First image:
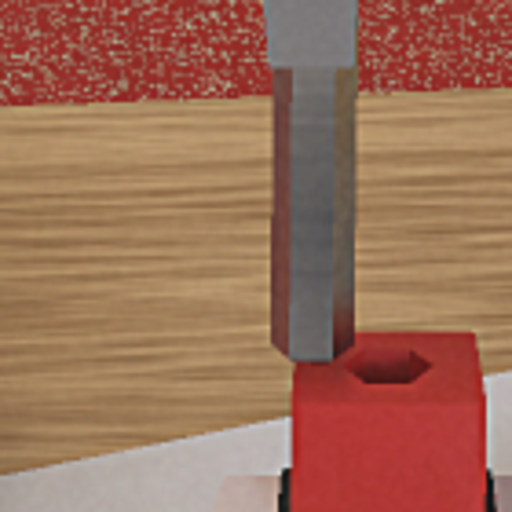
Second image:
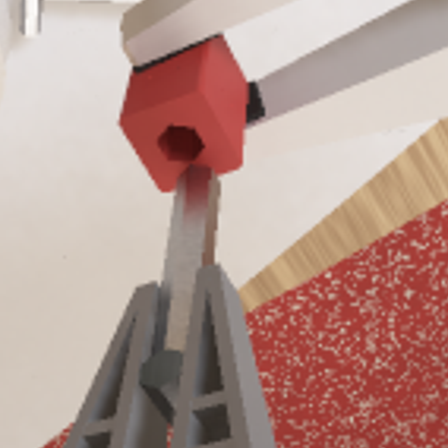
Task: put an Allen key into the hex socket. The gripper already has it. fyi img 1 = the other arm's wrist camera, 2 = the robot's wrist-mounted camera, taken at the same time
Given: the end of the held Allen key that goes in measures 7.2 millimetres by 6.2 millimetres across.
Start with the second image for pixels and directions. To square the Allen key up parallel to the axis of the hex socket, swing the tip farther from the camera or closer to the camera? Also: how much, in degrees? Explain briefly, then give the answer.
If it were straight, the Allen key would be seen about 38° from end-on
It's seen about 37° from end-on
Its rear end leans 38 - 37 = 1° closer to the camera, so its tip points farther from the camera
Answer: 1° closer
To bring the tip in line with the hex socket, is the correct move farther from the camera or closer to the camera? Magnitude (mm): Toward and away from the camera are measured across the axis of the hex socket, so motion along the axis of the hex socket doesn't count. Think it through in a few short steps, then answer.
The second image: tip at (199, 179), hex socket at (180, 144)
The first image: tip at (312, 349), hex socket at (387, 365)
Let g be the gap along the axis, d the offset away from the second image's camera, and s the offset to the right in the second image
s ≈ 3.8 mm
In the second image it looks 5.2 mm out along the axis: 0.59 g + 0.81 d - 0.01 s = 5.2
In the first image it looks 1.3 mm out along the axis: 0.91 g + 0.21 d - 0.35 s = 1.3
Solving: g = 1.7 mm, d = 5.2 mm
Answer: 5.2 mm closer
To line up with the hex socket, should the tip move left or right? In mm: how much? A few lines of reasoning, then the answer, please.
Tip at (199, 179), hex socket at (180, 144)
Gap along the axis ≈ 1.6 mm
Pushed straight in, it lands at (200, 173)
Its miss has a component of 23.3 px right
Scale that way ≈ 6.2 px/mm
Offset = 23.3 / 6.2 = 3.8 mm
Answer: 3.8 mm left
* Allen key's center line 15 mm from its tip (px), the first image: (314, 181)
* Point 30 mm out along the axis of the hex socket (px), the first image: (388, 25)
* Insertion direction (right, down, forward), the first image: [0.00, 0.99, 0.11]
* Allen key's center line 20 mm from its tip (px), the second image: (189, 260)
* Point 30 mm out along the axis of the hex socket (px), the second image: (161, 270)
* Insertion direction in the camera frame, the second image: [0.00, -0.49, 0.87]
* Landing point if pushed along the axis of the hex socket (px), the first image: (312, 366)
